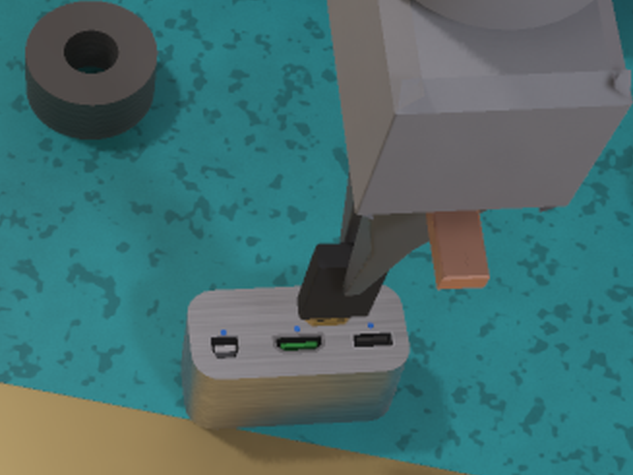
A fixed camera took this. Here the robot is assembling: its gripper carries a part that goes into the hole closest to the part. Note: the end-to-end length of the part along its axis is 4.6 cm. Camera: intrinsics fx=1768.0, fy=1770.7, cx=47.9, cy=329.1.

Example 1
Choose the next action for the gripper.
Swing the part's back end 3° left and 7° to the far side, pivoting on its tip. Move the part 7 mm left and 5 mm to the far side. Then guide it straight in.
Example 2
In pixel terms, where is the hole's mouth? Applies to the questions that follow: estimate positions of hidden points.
(299, 343)
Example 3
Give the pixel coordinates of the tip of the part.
(327, 319)
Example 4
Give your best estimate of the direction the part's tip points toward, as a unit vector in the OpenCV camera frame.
[-0.01, 0.38, 0.92]
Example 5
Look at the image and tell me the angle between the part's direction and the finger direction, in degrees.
0°
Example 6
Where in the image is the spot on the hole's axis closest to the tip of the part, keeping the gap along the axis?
(309, 300)
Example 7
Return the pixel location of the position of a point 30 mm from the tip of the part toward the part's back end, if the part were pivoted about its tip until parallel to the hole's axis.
(341, 266)
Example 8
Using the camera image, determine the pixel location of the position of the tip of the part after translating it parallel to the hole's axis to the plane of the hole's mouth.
(316, 361)
